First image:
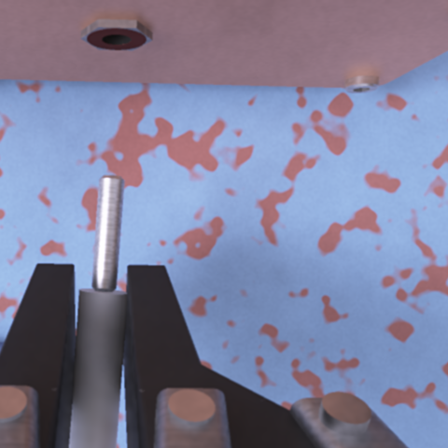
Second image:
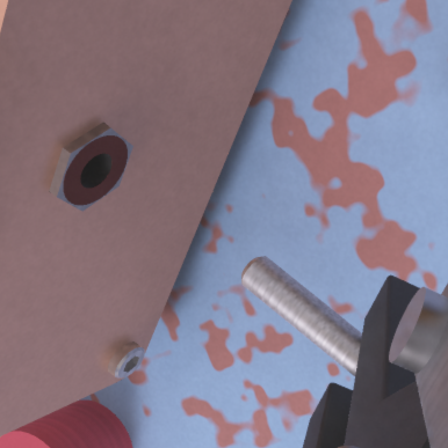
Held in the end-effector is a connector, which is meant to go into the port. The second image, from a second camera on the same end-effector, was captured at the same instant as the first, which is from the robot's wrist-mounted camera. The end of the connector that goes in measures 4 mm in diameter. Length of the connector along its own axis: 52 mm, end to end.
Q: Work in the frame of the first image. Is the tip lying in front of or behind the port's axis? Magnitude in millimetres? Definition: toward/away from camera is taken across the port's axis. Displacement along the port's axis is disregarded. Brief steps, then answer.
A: The first image: tip at [112, 176], port at [116, 39]
The second image: tip at [250, 267], port at [96, 170]
Let g be the gap along the axis, d the offset away from the first image's camera, and s the offset to the right in the first image
s ≈ -0.1 mm
In the first image it looks 19.3 mm out along the axis: 0.94 g + 0.33 d = 19.3
In the second image it looks -1.5 mm across the axis (down is positive): -0.54 d - 0.84 s = -1.5
Solving: g = 19.5 mm, d = 2.9 mm
=> 2.9 mm behind
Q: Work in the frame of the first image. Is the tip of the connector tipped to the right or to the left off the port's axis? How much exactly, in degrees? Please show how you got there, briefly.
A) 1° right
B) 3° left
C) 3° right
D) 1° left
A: Tip at [112, 176]
30 mm back along its center line: [98, 365]
If it were straight, that would be at [107, 366]
The difference has a component of 8.9 px to the left
At about 6.26 px/mm, that's 8.9 / 6.26 = 1.4 mm
Its back end leans asin(1.4 / 30) = 3° that way, so its tip points to the right
=> C
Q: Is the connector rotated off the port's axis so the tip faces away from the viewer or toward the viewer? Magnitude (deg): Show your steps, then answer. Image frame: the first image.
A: Tip at [112, 176]
30 mm back along its center line: [98, 365]
If it were straight, that would be at [107, 366]
The difference has a component of 0.2 px toward the viewer
At about 1.52 px/mm, that's 0.2 / 1.52 = 0.1 mm
Its back end leans asin(0.1 / 30) = 0° that way
=> 0°
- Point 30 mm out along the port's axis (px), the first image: [111, 244]
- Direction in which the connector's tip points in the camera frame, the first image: [0.07, -0.99, -0.08]
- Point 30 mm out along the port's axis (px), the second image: [313, 332]
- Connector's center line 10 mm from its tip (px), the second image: [321, 325]
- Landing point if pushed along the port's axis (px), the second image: [116, 168]
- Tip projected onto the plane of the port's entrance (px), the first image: [115, 46]
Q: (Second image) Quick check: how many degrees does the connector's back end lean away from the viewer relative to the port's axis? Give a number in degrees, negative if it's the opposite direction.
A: 1
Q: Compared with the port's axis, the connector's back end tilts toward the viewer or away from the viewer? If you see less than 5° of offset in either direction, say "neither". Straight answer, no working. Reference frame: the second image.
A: neither
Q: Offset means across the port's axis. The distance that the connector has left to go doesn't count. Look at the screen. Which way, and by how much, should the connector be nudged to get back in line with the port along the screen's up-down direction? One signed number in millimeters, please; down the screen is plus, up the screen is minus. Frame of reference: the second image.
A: +1.5 mm
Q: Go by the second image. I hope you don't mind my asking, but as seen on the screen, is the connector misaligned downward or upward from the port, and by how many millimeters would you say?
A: Upward, 1.5 mm
